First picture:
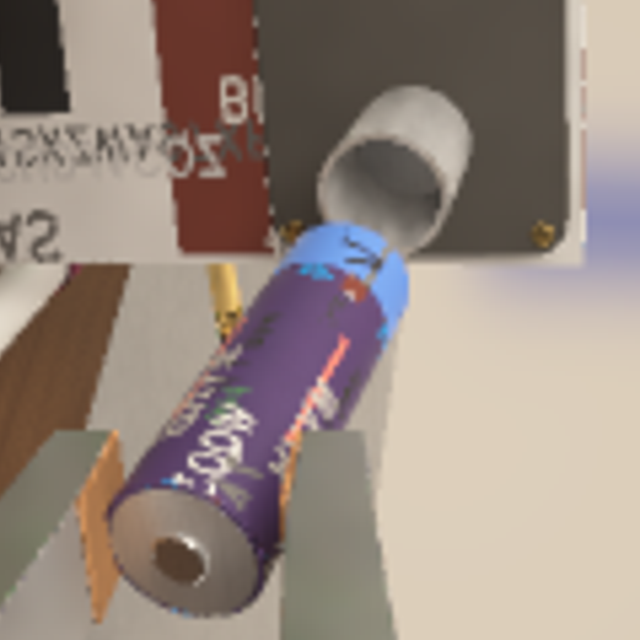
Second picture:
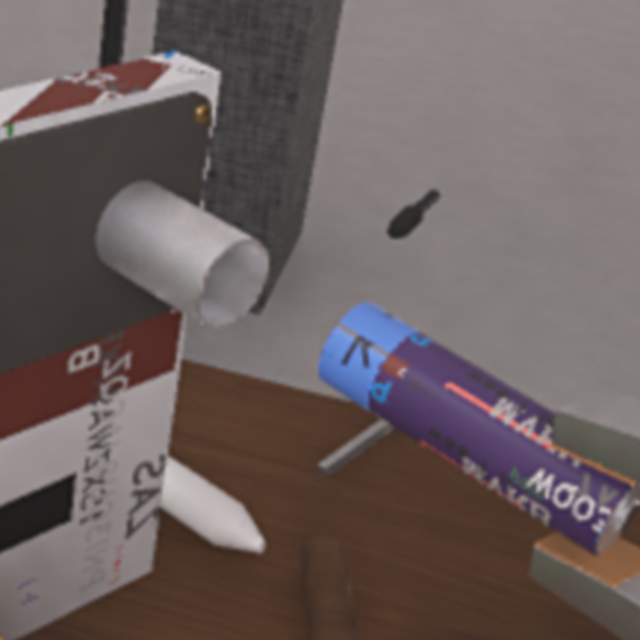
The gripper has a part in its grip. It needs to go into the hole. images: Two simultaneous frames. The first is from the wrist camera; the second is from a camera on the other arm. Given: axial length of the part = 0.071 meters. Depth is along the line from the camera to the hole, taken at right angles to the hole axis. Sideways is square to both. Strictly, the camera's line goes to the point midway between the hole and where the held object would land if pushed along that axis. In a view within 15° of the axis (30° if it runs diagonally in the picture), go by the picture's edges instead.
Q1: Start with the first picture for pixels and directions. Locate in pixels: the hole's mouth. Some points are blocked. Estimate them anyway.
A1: (382, 196)

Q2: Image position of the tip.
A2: (347, 281)

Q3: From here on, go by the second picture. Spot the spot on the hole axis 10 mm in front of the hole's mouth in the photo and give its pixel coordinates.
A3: (262, 302)

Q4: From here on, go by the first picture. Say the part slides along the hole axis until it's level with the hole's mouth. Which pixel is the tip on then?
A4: (382, 215)

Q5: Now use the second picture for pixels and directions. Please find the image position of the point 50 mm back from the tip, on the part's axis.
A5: (537, 460)

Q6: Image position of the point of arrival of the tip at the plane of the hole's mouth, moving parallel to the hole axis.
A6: (243, 281)

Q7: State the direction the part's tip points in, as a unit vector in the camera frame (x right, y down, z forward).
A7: [-0.69, -0.48, 0.54]

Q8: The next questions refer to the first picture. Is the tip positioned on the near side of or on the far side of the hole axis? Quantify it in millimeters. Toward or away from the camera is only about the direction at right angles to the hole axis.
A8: Far side, 3.3 mm

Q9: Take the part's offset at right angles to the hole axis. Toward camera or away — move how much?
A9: 3.3 mm toward the camera.

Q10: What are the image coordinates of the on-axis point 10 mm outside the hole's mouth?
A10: (372, 213)

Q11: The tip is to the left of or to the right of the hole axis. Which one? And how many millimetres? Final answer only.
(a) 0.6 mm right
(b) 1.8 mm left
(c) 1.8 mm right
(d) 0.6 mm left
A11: c

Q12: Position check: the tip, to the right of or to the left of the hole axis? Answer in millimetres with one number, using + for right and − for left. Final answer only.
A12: 1.8

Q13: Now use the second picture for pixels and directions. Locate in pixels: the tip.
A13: (346, 341)

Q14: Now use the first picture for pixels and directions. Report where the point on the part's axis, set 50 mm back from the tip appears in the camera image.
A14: (239, 458)

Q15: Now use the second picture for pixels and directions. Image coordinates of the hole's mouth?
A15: (232, 284)

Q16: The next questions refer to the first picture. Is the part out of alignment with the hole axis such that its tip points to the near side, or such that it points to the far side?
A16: Near side
